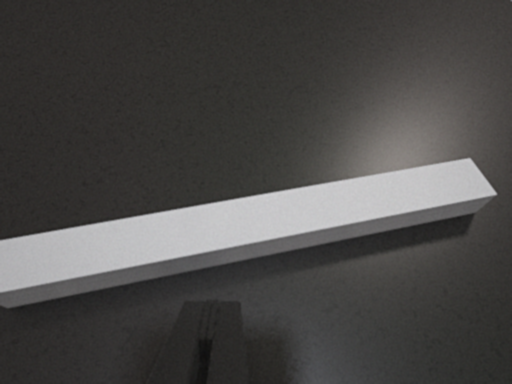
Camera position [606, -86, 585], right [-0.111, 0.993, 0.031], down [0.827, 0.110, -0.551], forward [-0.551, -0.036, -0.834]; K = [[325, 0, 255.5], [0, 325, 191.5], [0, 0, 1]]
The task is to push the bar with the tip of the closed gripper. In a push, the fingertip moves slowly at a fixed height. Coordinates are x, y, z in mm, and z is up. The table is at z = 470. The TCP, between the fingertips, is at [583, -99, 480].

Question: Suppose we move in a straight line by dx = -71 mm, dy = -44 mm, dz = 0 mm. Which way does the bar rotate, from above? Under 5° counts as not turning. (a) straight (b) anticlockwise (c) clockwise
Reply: c
